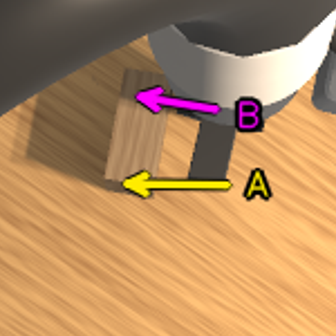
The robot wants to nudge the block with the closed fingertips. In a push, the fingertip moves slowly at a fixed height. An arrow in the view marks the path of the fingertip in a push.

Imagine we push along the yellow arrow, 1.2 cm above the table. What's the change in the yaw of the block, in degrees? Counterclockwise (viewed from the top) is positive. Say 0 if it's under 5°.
-35
